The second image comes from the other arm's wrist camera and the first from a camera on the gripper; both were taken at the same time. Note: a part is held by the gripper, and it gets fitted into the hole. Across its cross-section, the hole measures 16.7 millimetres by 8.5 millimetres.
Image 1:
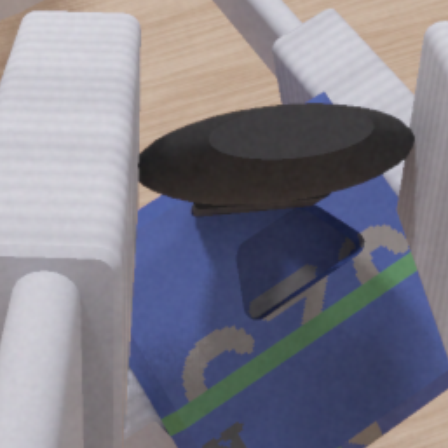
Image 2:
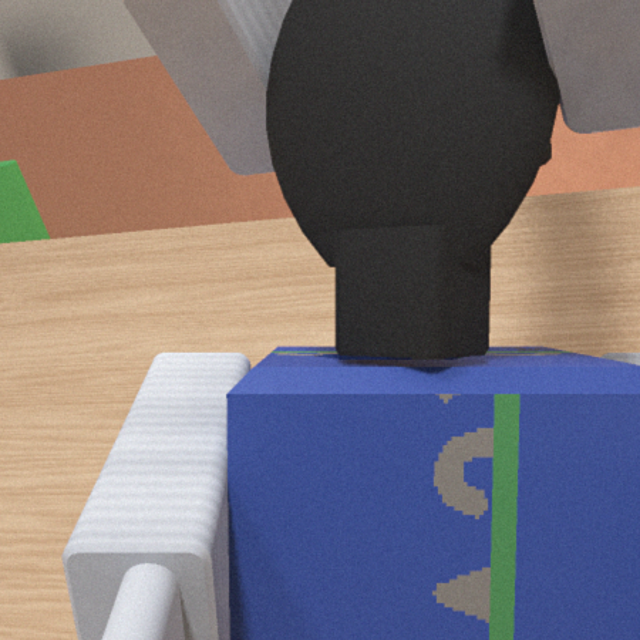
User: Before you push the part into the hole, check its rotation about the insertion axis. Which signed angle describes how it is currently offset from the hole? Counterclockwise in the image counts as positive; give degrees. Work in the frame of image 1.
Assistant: -27°
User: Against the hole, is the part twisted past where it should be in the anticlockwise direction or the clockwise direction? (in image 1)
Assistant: clockwise
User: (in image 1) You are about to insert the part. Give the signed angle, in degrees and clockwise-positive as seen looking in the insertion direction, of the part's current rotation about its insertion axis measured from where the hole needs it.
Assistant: +27°
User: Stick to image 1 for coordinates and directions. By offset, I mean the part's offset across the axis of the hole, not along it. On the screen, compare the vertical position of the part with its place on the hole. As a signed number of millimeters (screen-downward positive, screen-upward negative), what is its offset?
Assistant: -8.2 mm
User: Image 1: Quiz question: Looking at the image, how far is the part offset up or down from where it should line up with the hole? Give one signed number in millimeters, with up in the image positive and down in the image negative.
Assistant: +8.2 mm
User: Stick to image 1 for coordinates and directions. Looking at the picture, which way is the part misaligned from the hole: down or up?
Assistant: Up
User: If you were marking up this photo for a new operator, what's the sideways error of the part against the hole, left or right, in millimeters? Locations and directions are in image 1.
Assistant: Left, 4.8 mm
